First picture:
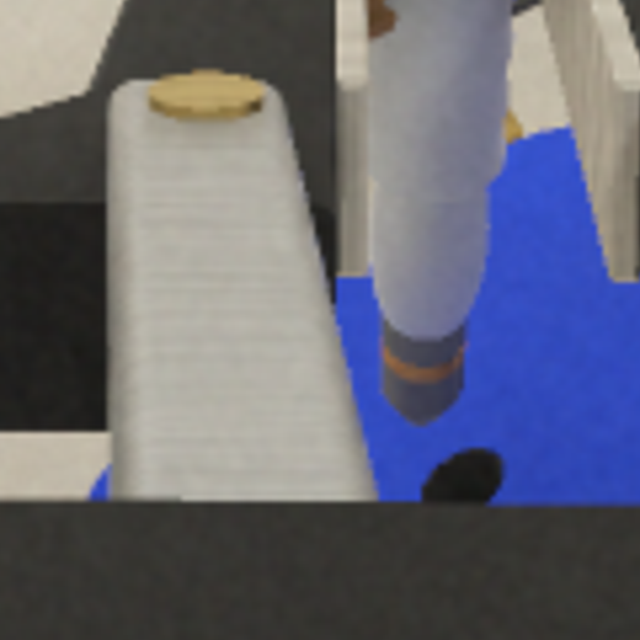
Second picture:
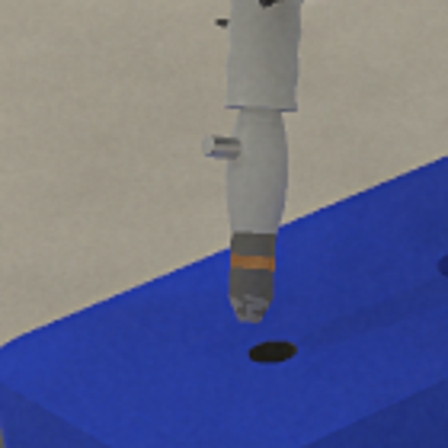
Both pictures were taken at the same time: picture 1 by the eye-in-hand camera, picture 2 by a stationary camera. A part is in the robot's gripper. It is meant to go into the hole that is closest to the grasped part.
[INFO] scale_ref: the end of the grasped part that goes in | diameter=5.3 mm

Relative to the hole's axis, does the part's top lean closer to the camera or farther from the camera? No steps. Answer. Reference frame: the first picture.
closer
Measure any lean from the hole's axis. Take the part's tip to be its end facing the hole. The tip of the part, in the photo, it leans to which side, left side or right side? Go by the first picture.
left
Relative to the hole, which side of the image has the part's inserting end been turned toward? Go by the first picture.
Left
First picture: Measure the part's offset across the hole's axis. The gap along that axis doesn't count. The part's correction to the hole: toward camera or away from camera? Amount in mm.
Toward camera, 2.5 mm.
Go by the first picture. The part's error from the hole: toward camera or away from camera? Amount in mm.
Away from camera, 2.5 mm.
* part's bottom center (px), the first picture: (420, 410)
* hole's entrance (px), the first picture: (462, 483)
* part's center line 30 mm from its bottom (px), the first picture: (434, 91)
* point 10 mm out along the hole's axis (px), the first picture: (399, 374)
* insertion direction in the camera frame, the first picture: [0.42, 0.80, 0.42]
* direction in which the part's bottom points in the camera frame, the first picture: [-0.01, 0.78, 0.63]
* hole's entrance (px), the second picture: (272, 351)
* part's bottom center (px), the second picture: (249, 322)
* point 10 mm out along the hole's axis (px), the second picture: (263, 277)
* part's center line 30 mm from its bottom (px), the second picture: (262, 68)
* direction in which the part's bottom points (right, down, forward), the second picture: [-0.06, 0.99, 0.08]
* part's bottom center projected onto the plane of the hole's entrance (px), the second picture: (254, 357)
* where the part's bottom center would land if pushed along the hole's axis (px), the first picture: (450, 462)
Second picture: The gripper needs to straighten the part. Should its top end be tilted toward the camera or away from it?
toward
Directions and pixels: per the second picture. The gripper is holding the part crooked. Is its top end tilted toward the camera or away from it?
away
